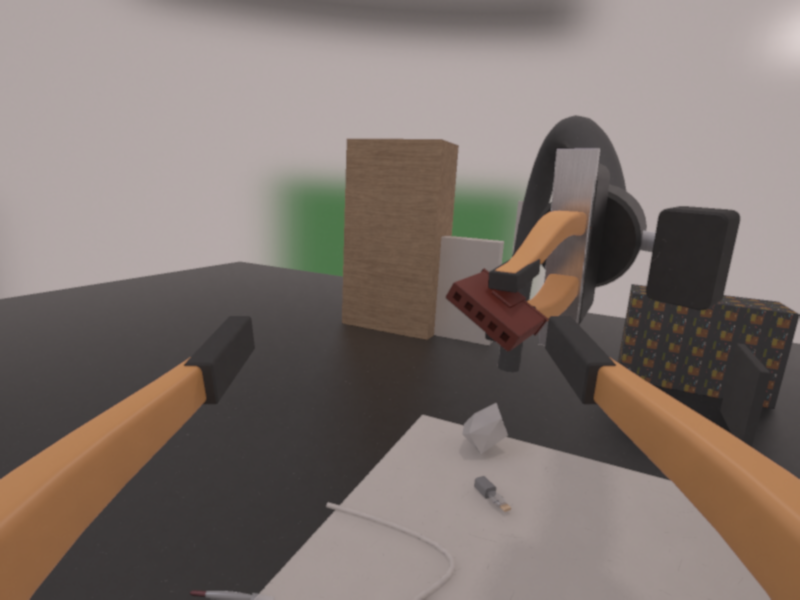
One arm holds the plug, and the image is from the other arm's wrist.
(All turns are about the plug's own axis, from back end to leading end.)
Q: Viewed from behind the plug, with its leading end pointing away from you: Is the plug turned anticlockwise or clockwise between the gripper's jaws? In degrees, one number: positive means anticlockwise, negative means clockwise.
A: 29
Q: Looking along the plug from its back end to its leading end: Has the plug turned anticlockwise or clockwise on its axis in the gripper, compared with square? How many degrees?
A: 29° anticlockwise
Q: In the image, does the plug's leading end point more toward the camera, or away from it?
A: toward
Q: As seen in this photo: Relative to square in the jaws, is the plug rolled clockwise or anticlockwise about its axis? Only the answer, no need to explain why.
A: clockwise
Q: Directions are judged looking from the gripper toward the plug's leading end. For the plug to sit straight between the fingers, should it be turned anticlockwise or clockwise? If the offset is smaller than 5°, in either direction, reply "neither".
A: clockwise
